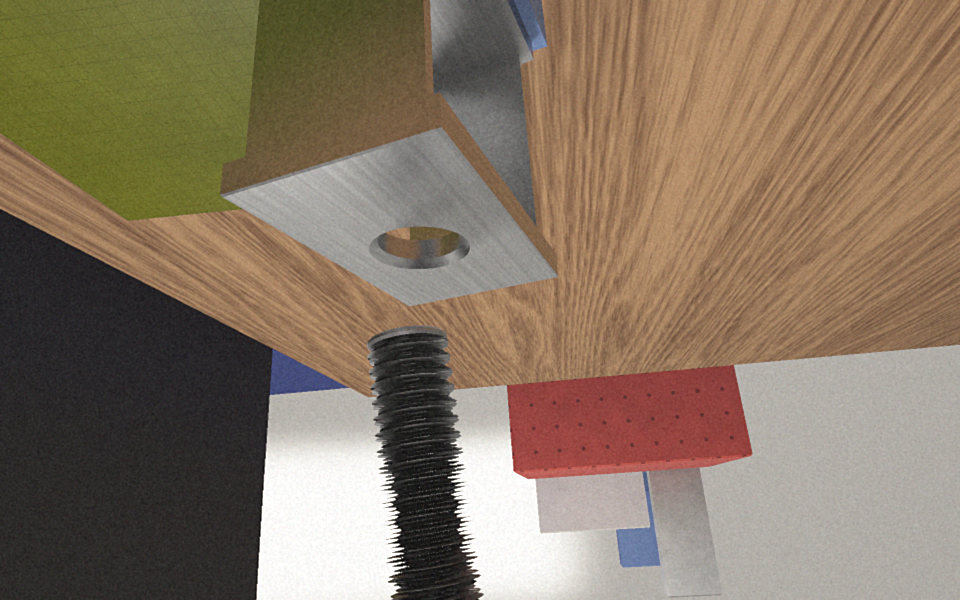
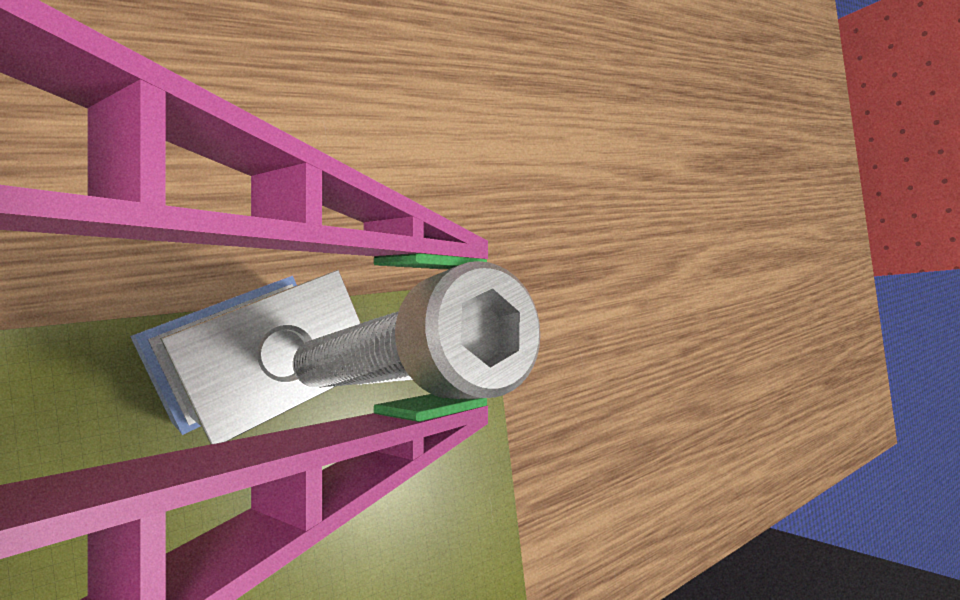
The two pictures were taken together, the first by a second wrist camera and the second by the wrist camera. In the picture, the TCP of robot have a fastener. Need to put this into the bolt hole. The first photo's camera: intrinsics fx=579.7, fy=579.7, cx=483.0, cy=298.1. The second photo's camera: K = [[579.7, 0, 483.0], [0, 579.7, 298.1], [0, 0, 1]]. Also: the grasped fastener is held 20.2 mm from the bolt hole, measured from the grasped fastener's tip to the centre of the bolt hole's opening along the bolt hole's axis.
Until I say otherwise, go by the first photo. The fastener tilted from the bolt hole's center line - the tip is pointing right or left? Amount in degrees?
left, 5°
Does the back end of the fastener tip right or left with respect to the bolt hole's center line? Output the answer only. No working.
right
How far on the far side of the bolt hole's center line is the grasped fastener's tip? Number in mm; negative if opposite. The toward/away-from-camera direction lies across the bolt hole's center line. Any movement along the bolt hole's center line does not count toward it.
7
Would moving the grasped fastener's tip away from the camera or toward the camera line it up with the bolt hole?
toward
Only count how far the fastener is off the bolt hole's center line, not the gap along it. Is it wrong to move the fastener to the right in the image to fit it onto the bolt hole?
No
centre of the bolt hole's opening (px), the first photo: [420, 249]
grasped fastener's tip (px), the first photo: [407, 337]
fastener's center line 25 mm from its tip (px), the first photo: [419, 442]
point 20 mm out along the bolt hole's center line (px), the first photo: [422, 328]
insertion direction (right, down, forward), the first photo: [-0.06, -0.94, 0.34]
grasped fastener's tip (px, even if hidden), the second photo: [316, 363]
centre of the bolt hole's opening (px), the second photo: [287, 353]
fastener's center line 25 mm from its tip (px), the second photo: [337, 359]
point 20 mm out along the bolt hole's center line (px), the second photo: [300, 354]
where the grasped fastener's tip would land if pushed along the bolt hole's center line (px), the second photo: [301, 362]
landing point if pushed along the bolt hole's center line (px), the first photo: [405, 260]
